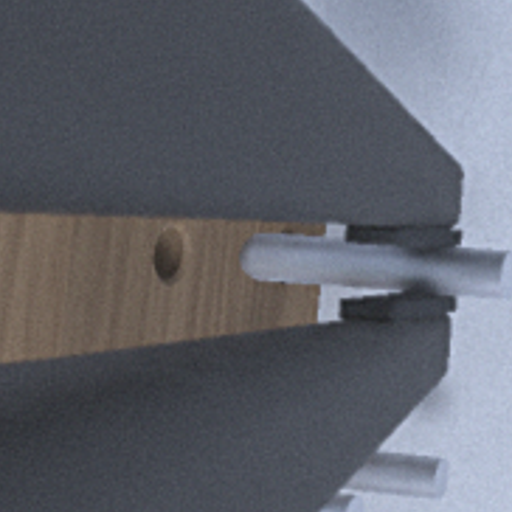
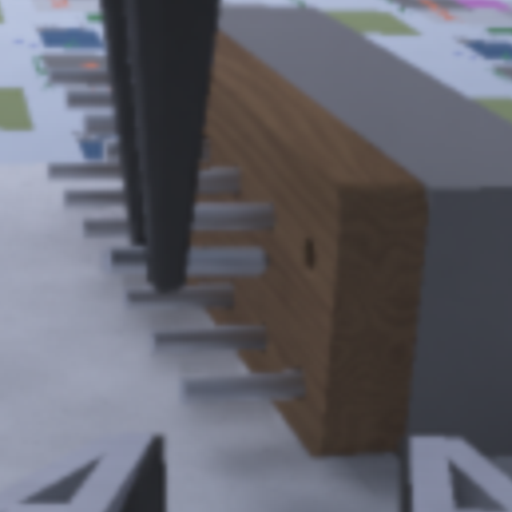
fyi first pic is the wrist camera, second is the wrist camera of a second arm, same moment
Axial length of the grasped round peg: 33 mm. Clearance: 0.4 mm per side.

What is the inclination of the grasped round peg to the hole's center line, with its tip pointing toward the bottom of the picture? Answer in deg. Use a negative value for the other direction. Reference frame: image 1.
0
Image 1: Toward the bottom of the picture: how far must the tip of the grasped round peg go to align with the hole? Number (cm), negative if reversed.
0.1
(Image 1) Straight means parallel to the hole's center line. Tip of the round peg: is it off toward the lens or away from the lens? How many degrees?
Away from the lens, 2°
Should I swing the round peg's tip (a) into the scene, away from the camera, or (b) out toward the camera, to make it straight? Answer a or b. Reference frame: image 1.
b
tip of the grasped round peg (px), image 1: (243, 254)
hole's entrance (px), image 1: (172, 254)
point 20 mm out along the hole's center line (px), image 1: (333, 266)
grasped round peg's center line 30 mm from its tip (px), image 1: (487, 274)
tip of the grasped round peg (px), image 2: (269, 261)
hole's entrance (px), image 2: (308, 256)
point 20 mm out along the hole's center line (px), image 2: (212, 259)
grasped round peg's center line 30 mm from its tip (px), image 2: (121, 260)
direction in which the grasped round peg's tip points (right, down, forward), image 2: [0.95, -0.02, 0.31]
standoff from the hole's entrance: 0.9 cm
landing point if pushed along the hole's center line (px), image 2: (309, 260)
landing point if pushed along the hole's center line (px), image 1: (176, 249)
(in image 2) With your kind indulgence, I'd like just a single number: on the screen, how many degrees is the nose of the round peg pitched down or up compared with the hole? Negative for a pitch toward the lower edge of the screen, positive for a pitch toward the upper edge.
-2°
